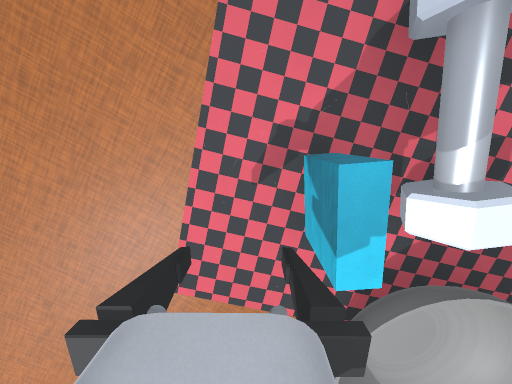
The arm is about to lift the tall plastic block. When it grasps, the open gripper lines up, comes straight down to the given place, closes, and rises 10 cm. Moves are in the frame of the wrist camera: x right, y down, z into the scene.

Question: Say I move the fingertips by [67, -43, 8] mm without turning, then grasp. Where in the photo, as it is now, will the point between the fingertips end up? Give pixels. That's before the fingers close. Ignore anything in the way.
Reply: [348, 179]

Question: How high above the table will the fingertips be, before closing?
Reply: 41 mm

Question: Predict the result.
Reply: It's held firmly, and lifts cleanly.
